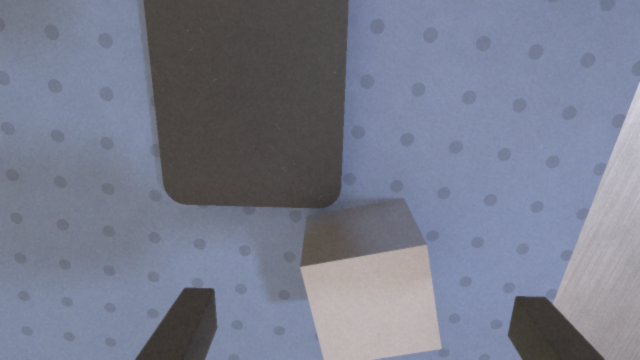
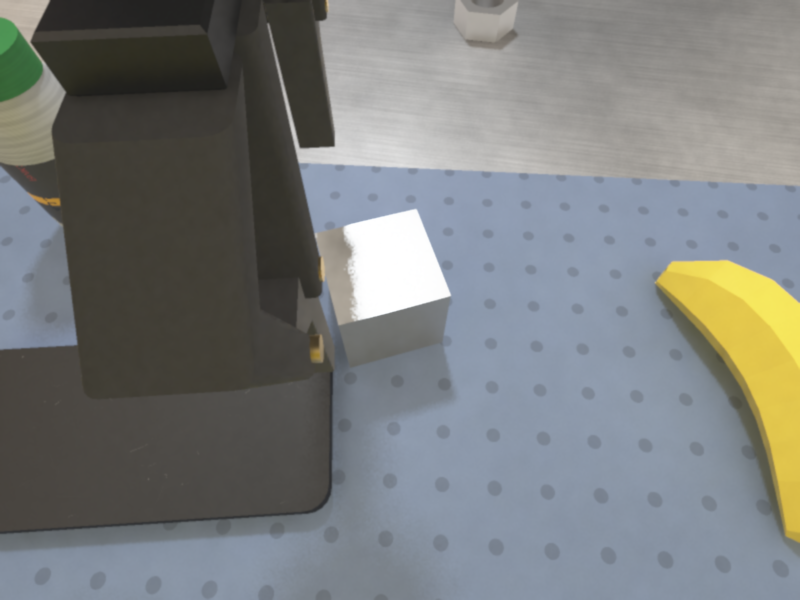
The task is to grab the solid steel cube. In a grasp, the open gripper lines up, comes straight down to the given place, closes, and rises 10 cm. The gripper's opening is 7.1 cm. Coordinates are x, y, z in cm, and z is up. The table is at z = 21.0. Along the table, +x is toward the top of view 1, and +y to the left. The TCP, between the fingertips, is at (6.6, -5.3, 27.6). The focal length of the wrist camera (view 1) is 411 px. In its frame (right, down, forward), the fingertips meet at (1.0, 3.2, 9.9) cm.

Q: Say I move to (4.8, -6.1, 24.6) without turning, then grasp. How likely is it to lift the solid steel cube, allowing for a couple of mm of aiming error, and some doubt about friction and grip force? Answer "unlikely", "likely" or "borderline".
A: borderline
